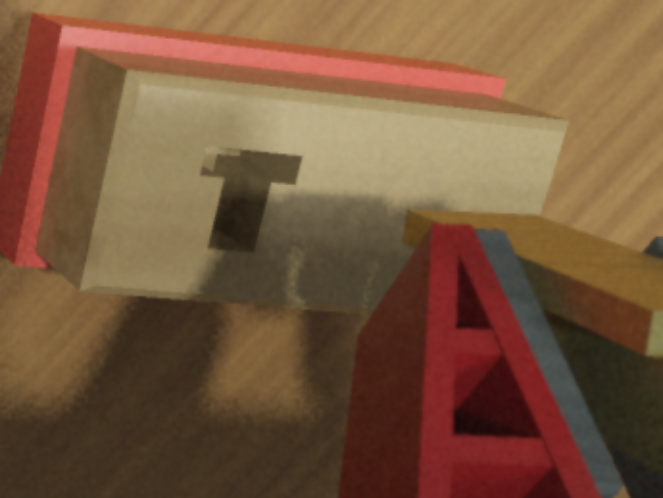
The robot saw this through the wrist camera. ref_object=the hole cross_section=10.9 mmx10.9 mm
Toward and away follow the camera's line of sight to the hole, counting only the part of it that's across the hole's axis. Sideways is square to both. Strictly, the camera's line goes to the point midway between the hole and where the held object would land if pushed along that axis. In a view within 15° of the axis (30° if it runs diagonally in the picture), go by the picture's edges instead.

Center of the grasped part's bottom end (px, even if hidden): (457, 272)
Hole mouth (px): (242, 201)
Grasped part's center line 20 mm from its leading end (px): (618, 348)
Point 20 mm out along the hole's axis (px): (357, 267)
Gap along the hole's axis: 30 mm
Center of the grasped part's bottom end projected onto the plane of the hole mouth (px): (265, 172)
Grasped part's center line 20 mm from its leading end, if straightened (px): (654, 375)

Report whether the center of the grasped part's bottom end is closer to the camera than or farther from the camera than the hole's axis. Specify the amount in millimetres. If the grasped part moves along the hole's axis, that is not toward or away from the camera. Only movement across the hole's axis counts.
0 mm

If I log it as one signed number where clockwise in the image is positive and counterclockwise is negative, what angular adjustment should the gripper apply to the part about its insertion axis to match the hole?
5°

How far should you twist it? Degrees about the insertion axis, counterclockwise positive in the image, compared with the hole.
-5

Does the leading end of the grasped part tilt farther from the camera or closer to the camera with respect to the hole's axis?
Farther

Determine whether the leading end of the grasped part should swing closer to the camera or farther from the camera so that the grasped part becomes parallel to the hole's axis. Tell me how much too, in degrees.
Closer, 10°

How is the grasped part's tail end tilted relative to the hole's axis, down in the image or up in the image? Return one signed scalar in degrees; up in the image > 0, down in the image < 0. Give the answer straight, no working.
1
